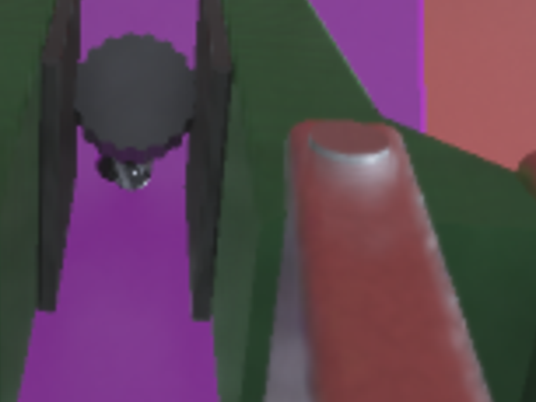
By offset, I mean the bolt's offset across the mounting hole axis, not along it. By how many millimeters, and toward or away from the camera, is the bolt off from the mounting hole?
2.8 mm toward the camera.
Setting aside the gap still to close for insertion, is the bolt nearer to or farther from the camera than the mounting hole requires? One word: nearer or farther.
nearer
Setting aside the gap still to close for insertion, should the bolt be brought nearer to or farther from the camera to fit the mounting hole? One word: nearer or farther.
farther
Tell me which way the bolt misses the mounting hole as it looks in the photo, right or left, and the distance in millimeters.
Right, 1.8 millimeters
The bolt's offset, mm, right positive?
1.8 mm
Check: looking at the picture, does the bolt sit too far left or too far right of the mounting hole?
Too far right
